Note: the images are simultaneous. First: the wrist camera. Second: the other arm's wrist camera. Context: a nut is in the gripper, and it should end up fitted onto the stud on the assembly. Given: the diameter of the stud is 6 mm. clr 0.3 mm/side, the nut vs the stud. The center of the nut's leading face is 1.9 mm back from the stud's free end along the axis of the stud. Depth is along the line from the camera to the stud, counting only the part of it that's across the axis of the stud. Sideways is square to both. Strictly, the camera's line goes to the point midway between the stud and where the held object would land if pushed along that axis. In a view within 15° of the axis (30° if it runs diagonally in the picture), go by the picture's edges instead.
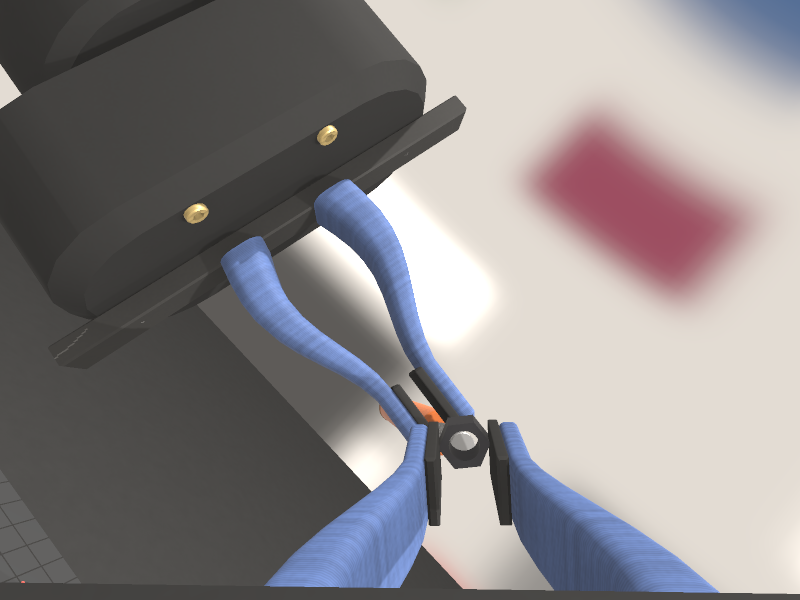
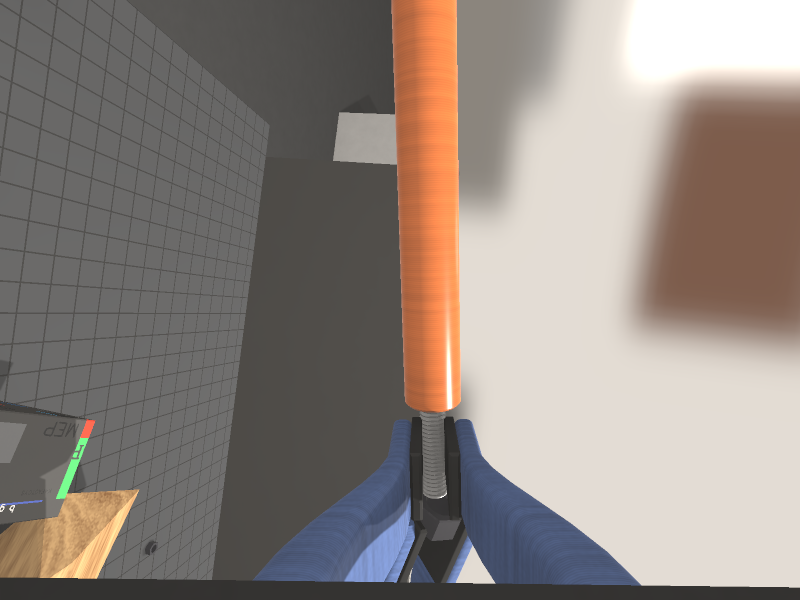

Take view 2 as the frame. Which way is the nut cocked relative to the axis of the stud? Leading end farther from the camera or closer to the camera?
Closer
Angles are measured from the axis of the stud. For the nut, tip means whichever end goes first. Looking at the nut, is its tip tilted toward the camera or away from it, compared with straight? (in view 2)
toward
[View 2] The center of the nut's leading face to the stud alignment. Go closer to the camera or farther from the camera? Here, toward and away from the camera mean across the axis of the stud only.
Farther
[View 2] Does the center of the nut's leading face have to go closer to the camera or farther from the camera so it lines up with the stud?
Farther
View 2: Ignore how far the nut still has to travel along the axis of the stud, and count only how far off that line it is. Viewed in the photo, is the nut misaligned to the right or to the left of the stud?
Right
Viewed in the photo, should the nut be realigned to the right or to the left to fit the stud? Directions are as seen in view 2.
Left
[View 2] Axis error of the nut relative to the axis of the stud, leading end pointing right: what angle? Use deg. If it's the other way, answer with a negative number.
21
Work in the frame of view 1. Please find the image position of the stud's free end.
(462, 445)
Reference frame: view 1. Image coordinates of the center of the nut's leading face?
(463, 436)
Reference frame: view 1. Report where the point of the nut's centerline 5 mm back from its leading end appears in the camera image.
(464, 445)
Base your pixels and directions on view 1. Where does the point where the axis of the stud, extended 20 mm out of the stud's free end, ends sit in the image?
(495, 463)
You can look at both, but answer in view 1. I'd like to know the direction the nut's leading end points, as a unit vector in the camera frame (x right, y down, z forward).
[0.11, -0.09, 0.99]
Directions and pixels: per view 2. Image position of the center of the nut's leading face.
(439, 504)
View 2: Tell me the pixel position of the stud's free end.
(434, 491)
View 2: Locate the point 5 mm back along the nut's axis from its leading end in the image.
(432, 522)
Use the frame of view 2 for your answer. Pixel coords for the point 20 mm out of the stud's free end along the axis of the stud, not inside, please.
(436, 568)
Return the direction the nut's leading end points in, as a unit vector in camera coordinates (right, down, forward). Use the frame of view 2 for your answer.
[0.33, -0.92, -0.22]
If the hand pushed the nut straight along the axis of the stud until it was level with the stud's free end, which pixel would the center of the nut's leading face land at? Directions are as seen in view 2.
(439, 496)
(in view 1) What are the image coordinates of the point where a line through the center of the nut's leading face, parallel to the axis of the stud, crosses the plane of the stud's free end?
(460, 435)
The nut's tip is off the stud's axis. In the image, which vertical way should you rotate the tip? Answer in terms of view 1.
Down
